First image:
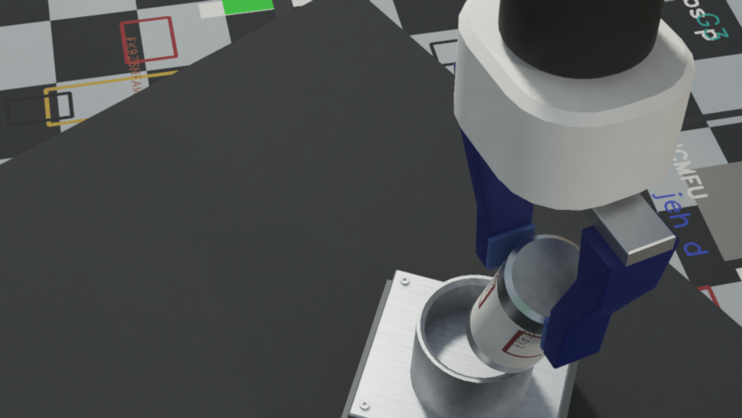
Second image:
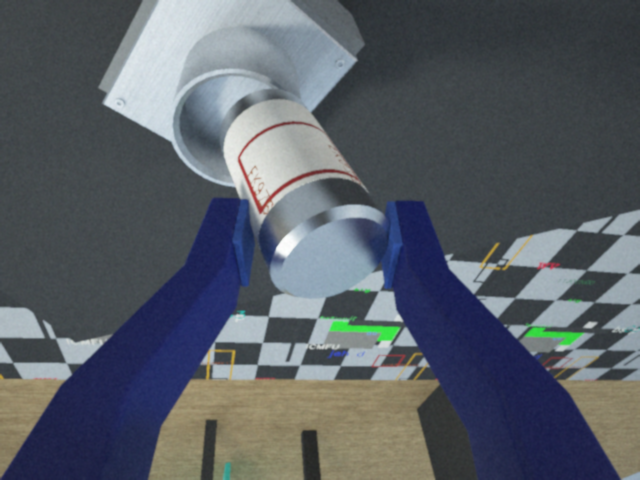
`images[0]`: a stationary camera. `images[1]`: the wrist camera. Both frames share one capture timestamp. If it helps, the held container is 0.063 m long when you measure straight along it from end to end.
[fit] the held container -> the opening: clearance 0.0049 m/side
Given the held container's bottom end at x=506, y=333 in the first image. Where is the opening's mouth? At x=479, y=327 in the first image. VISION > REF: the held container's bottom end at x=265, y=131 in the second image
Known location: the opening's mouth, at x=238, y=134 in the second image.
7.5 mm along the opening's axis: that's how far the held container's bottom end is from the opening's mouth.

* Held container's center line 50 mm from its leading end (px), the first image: x=542, y=290
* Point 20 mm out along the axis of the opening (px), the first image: x=485, y=299
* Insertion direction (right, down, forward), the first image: [-0.04, 0.60, 0.80]
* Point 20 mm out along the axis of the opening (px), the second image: x=236, y=167
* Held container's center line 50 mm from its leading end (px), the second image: x=317, y=226
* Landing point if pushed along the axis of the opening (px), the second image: x=265, y=119
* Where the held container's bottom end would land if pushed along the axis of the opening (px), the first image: x=503, y=343

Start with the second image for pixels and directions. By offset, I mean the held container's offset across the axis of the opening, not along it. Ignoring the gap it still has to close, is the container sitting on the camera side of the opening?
Yes

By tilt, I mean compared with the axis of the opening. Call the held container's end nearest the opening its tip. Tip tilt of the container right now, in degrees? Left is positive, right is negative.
+15°

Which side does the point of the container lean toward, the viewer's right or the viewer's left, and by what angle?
The viewer's left, 15°

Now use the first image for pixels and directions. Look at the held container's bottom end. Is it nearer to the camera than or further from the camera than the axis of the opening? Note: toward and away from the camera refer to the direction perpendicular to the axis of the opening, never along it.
Nearer
